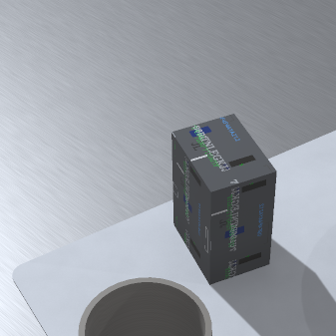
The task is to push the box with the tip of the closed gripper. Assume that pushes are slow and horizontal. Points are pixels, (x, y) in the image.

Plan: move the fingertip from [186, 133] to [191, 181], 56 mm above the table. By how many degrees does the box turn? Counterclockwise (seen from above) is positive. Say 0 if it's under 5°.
40
